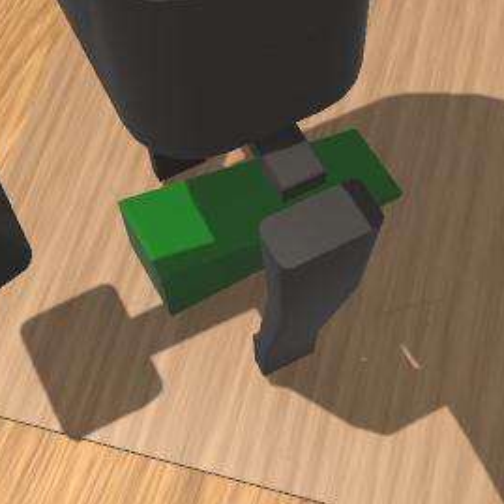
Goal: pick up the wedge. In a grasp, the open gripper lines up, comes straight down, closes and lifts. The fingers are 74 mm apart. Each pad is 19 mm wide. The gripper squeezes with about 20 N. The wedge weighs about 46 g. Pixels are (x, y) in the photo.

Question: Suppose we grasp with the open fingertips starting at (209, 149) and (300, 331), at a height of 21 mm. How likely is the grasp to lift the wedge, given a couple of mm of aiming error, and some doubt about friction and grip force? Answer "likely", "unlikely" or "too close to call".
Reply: too close to call
